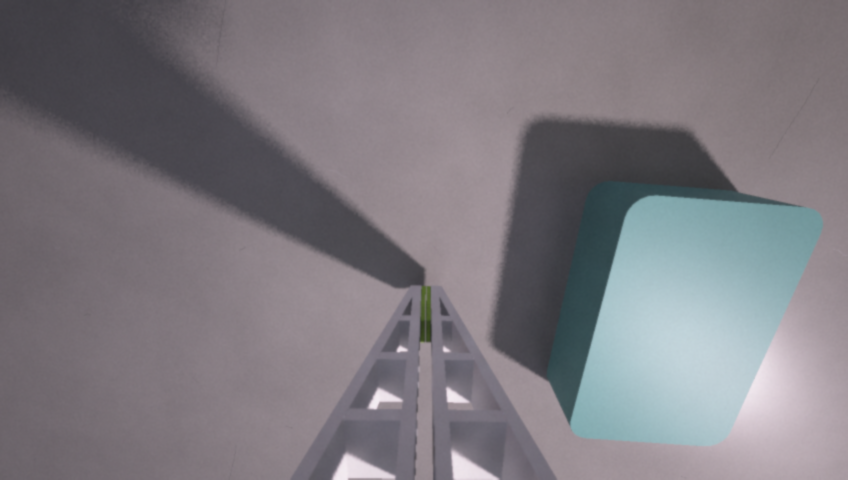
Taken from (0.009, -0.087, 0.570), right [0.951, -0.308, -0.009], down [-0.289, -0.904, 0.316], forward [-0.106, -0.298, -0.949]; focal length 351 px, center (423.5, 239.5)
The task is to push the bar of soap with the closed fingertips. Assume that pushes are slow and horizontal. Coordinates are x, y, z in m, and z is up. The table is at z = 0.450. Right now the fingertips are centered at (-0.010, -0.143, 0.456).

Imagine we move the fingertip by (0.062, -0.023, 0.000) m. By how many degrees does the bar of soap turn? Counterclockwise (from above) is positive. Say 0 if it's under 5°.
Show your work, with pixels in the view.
The push goes from (426, 295) to (607, 303).
In the view, it goes mostly right.
The center of mass is at (657, 315). Projected to the push's height, it's at (646, 305).
The push's line passes through the center of mass.
Pushing right, through the center of mass, slides it with almost no turn.
Answer: 0
